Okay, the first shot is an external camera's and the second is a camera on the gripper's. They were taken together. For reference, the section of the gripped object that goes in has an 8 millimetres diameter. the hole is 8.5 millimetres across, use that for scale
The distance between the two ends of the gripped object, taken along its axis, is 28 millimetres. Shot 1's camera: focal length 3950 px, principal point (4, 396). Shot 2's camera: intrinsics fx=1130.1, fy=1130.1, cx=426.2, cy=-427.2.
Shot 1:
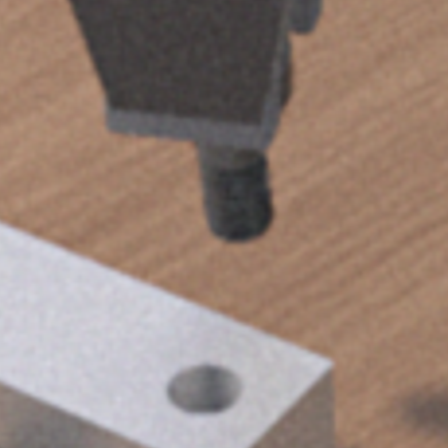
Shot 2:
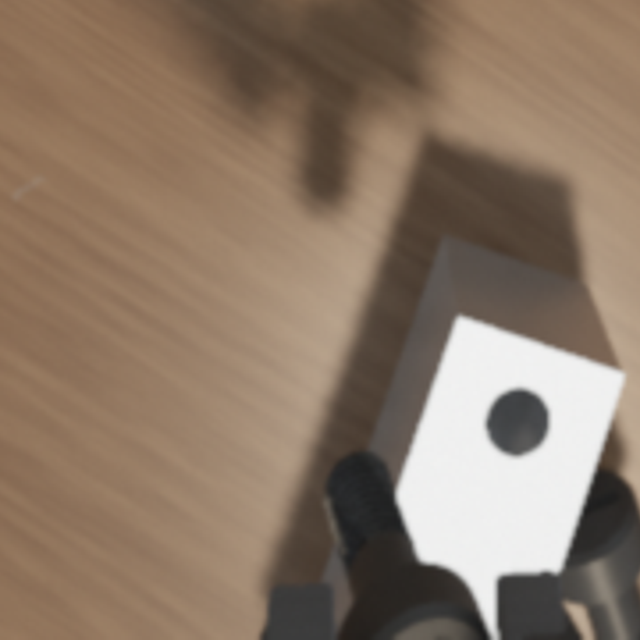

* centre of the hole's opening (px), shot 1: (204, 389)
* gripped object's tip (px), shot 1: (239, 218)
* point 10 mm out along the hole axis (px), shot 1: (201, 318)
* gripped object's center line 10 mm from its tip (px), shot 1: (233, 160)
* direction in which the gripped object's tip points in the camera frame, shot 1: [0.12, 0.60, 0.79]
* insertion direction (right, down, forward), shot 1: [0.07, 0.76, 0.65]
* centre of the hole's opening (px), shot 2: (517, 422)
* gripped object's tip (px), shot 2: (356, 485)
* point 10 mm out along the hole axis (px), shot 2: (531, 481)
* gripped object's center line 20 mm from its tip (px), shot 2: (402, 625)
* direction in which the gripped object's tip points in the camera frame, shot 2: [-0.29, 0.08, 0.96]
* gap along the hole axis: 8 mm
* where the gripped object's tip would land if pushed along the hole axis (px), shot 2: (355, 437)
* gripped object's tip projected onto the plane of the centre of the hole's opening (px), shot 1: (242, 274)

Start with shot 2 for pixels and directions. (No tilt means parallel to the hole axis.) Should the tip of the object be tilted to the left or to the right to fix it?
The tip should be tilted to the right.

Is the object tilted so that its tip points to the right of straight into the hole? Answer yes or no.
no

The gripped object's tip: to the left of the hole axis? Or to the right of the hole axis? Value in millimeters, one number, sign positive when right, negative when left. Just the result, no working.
-20

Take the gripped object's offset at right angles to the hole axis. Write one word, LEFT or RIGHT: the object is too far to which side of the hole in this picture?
LEFT

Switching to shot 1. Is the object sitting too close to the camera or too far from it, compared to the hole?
Too far

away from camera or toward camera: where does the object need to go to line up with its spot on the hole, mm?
toward camera, 20 mm
